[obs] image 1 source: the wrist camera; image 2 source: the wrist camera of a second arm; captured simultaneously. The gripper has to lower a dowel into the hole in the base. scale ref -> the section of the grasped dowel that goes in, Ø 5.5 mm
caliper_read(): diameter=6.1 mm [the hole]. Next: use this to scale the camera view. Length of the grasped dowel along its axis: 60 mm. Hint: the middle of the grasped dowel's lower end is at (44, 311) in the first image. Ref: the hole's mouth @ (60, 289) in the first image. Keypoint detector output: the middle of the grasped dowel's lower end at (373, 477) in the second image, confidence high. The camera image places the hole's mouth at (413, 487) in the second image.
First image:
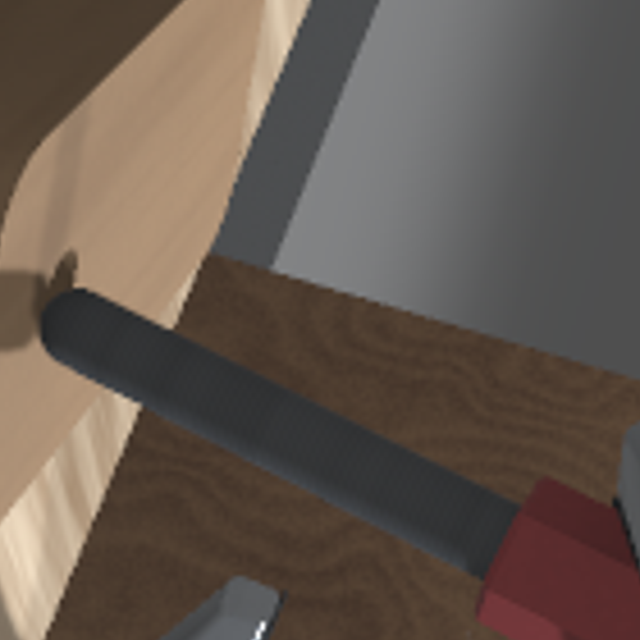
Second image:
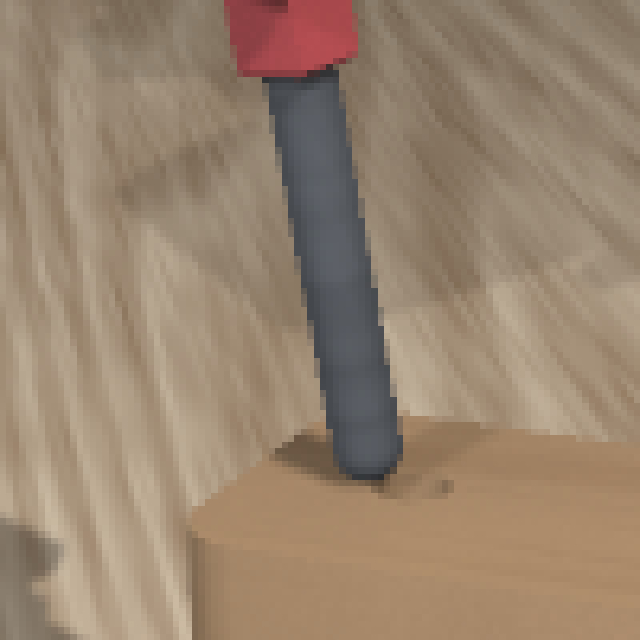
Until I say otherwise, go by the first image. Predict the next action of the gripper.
Swing the dowel's back end 9° up in the image, pivoting on its leading end. Shift the dowel 2 mm up in the image and 3 mm away from the camera. Then guide it straight in.
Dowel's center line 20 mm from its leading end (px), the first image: (300, 441)
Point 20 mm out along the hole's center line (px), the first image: (329, 372)
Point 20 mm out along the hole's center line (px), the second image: (408, 241)
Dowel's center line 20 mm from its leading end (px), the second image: (331, 243)
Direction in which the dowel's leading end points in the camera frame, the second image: [0.14, 0.91, 0.39]
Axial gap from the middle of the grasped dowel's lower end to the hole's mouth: 0 mm
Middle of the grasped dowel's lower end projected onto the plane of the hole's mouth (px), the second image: (373, 480)
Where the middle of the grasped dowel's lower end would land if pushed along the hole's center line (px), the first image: (41, 310)
